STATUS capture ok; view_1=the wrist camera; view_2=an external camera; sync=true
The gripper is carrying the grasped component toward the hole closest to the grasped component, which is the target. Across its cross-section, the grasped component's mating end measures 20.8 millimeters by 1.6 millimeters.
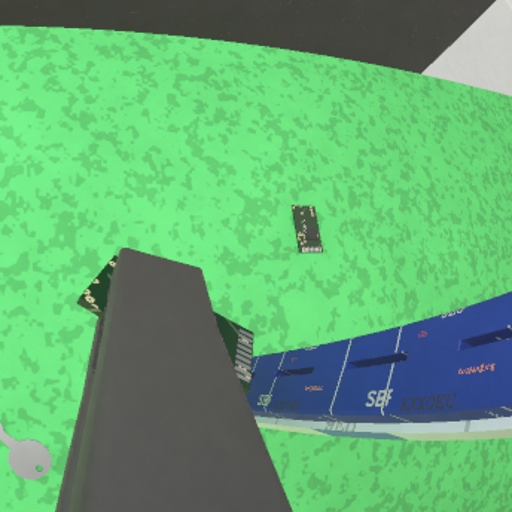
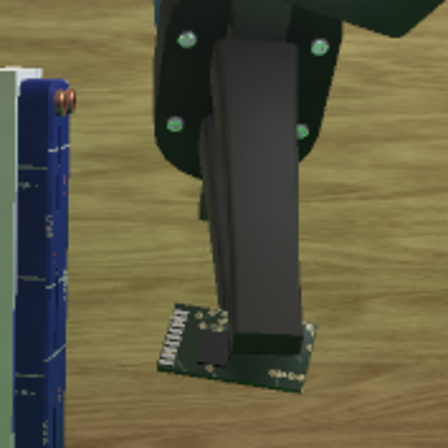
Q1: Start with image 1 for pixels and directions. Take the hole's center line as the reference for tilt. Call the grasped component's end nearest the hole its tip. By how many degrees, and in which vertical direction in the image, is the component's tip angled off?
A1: 2° down
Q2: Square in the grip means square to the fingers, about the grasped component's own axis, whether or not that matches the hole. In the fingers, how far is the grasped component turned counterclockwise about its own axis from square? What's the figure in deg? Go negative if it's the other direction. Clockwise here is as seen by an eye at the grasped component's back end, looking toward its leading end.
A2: 2
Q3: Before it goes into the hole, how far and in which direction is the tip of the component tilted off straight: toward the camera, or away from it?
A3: 6° toward the camera
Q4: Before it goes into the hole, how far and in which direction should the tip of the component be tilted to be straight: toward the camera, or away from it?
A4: 6° away from the camera
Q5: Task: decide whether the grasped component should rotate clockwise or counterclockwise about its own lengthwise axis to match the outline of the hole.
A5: Counterclockwise
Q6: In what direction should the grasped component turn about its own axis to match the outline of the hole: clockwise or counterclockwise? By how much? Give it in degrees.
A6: Counterclockwise, 48 degrees
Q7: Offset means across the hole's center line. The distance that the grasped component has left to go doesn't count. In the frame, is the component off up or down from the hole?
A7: down
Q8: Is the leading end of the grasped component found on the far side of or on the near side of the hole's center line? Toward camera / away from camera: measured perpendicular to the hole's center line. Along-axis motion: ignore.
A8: Far side
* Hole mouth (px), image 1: [373, 361]
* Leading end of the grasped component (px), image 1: [250, 361]
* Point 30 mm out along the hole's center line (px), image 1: [267, 311]
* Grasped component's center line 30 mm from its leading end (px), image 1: [126, 294]
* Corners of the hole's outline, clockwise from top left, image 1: [346, 361], [407, 351], [405, 360], [344, 369]
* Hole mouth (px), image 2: [56, 309]
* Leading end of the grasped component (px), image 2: [166, 336]
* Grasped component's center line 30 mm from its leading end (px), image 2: [282, 354]
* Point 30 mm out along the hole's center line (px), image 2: [174, 316]
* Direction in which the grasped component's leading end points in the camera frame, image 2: [-0.97, -0.15, 0.20]
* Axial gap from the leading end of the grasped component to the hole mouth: 26.5 mm
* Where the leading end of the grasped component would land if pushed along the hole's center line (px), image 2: [64, 330]
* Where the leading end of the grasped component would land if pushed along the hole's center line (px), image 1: [343, 400]
